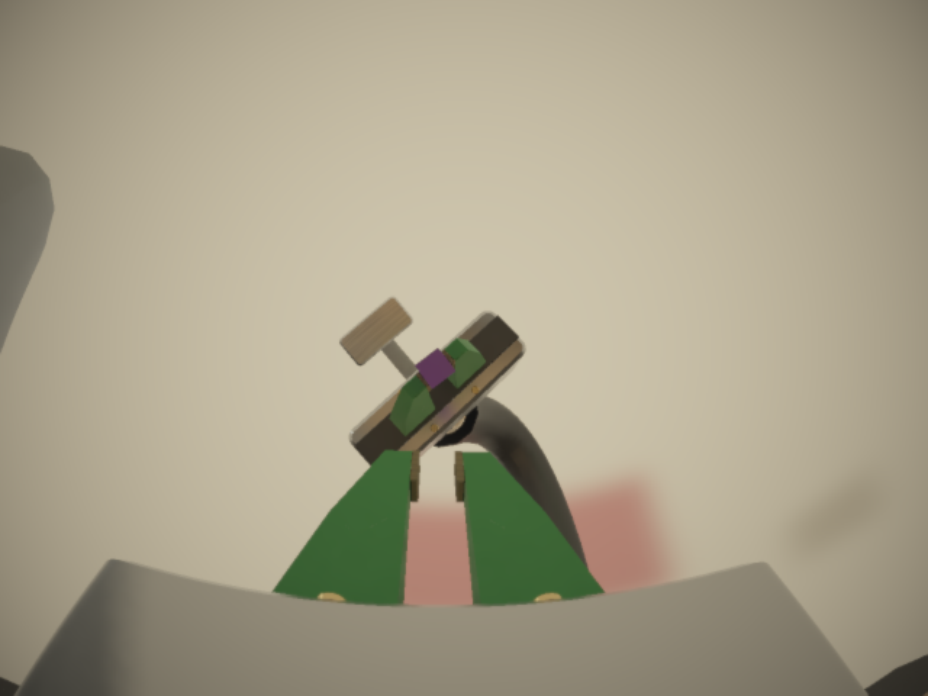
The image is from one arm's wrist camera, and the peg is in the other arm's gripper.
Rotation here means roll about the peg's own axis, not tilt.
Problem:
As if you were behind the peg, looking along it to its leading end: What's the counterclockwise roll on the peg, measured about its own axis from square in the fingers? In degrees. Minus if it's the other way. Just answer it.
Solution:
5
